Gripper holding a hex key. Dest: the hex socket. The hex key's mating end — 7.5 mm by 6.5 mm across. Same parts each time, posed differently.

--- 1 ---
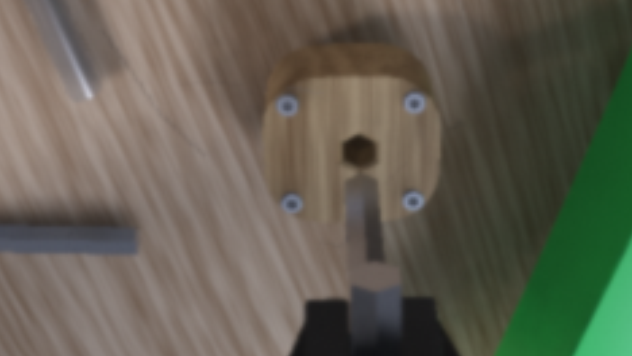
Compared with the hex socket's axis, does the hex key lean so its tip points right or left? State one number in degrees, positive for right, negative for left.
0
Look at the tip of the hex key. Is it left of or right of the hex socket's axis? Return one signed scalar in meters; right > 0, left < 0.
0.0000
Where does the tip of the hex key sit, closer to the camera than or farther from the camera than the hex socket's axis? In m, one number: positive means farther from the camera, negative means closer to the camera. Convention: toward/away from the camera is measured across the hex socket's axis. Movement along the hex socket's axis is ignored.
0.0000
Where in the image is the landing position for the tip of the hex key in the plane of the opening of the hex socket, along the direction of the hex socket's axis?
(358, 152)
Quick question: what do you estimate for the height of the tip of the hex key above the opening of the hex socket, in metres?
0.0157 m

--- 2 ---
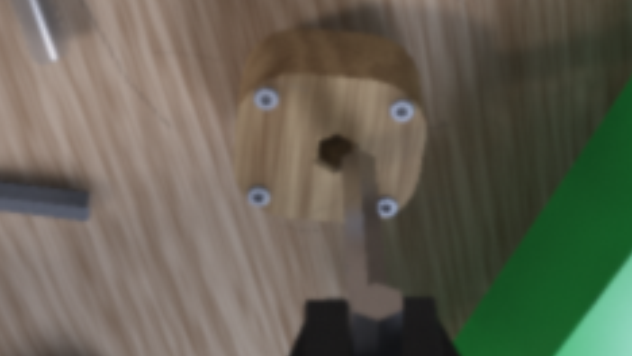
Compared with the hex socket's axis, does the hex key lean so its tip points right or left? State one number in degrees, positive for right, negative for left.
-1
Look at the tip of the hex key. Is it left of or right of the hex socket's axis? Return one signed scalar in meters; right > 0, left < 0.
+0.0043
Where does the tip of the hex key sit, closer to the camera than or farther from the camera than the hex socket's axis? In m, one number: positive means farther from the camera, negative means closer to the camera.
+0.0007
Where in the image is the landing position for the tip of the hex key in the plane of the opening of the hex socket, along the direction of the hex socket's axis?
(357, 155)
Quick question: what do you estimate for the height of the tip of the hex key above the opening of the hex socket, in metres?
0.0028 m

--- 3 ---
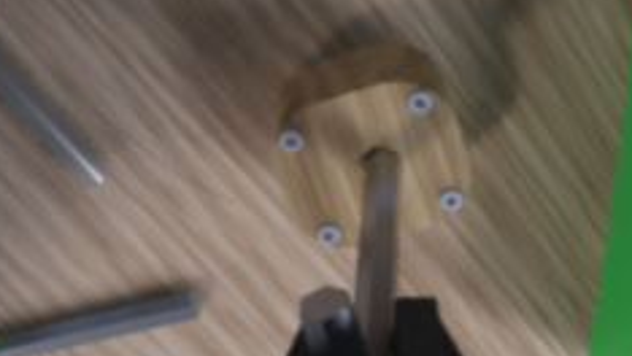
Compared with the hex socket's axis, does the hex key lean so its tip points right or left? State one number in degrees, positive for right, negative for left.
+5
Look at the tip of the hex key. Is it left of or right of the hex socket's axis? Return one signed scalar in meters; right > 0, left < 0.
+0.0008
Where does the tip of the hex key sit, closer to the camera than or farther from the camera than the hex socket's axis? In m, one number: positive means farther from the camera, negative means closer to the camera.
-0.0012
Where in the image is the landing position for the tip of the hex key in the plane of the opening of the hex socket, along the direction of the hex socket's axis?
(383, 161)
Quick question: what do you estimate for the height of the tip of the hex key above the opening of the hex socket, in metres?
0.0015 m

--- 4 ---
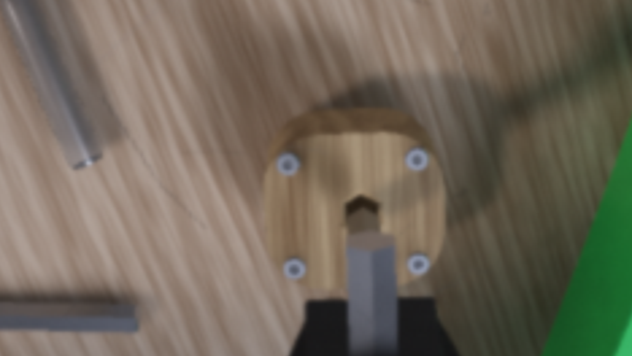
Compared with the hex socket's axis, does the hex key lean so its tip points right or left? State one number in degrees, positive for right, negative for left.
0
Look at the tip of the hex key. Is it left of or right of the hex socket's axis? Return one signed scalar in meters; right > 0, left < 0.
+0.0001
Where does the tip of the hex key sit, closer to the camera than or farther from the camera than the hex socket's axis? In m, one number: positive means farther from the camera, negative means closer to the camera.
0.0000
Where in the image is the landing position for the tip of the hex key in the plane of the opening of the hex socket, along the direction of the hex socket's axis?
(362, 213)
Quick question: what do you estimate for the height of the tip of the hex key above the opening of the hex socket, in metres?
0.0064 m

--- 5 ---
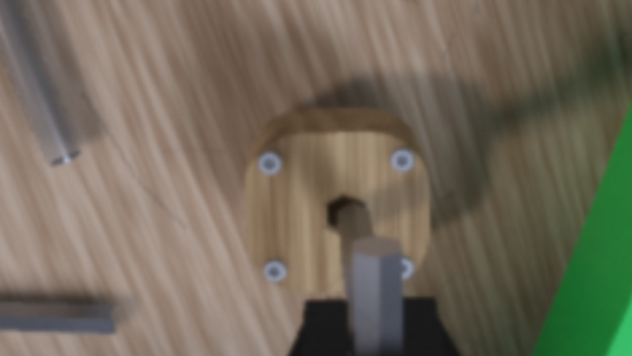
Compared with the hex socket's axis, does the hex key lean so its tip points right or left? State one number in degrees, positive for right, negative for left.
-1
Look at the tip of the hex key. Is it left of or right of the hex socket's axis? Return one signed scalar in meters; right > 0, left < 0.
+0.0018
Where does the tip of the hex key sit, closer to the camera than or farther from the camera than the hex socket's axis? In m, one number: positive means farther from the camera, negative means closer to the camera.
+0.0006
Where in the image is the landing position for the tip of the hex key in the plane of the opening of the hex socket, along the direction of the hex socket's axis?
(353, 217)
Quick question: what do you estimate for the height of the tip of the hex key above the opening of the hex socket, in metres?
0.0008 m

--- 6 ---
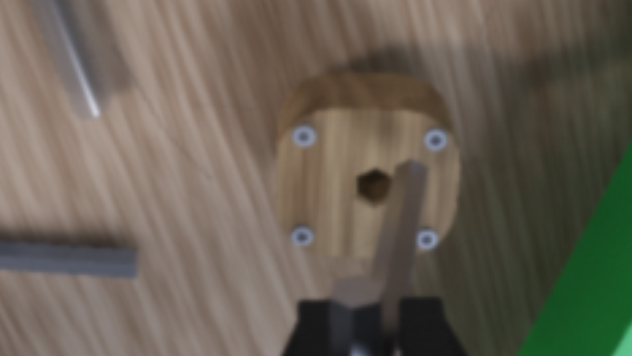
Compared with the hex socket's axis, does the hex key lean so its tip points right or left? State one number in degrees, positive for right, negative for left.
+10
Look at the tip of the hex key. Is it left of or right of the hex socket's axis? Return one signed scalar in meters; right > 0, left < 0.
+0.0077
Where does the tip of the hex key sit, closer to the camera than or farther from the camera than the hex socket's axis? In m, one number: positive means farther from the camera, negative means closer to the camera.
-0.0052
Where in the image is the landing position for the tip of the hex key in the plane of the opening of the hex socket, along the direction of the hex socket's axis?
(410, 159)
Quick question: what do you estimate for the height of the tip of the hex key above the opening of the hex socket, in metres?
0.0059 m

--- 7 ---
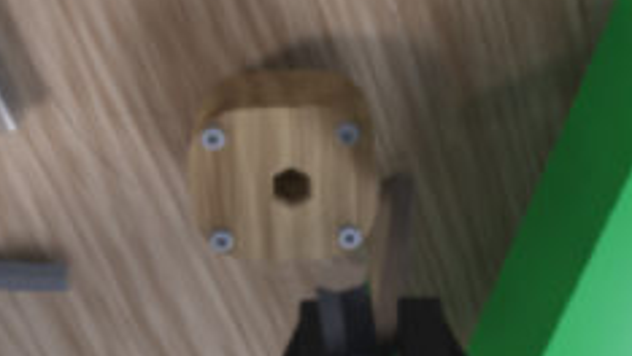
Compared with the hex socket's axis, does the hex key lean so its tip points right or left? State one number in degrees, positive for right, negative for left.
+7
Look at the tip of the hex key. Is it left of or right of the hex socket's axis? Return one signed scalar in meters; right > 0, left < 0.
+0.0213
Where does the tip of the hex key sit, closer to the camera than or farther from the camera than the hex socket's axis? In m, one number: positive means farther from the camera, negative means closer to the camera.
+0.0007
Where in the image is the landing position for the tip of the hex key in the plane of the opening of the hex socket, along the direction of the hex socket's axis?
(399, 186)
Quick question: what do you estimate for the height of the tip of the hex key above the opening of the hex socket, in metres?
0.0005 m
